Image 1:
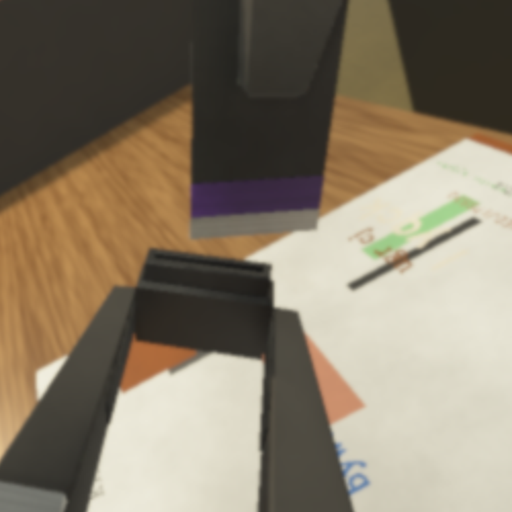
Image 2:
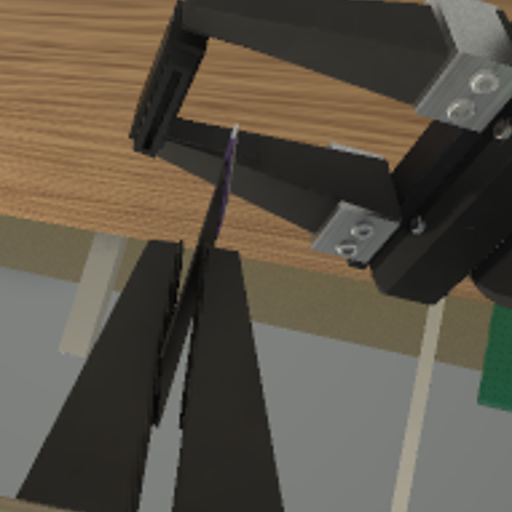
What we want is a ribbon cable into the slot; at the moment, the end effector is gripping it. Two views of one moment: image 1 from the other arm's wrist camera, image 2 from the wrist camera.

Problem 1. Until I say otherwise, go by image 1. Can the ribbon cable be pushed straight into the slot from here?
No. Swing the ribbon cable's back end 4.4 deg to the right and 6.4 deg nearer to the camera, pivoting on its leading end. Roll it 16.4 deg clockwise, as seen from its back end. Move the ribbon cable 7.7 mm to the left and 15.1 mm further from the camera. Then push it straight in.
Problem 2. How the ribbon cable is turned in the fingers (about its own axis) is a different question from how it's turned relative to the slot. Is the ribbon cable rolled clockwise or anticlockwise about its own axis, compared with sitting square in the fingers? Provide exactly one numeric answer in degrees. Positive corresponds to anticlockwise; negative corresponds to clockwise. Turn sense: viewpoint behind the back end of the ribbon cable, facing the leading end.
0.2
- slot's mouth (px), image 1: [208, 261]
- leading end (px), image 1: [253, 233]
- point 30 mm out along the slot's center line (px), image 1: [223, 130]
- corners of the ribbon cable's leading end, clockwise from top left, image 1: [190, 237], [314, 228], [315, 230], [191, 239]
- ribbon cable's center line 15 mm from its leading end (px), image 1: [260, 149]
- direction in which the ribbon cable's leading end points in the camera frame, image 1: [0.03, 0.85, 0.52]
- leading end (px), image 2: [231, 166]
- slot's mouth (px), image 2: [161, 113]
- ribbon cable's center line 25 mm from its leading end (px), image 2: [202, 258]
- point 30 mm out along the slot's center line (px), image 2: [139, 205]
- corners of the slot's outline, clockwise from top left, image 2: [174, 71], [182, 74], [149, 151], [141, 148]
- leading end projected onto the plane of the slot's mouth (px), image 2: [238, 110]
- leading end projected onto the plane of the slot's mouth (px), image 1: [239, 314]
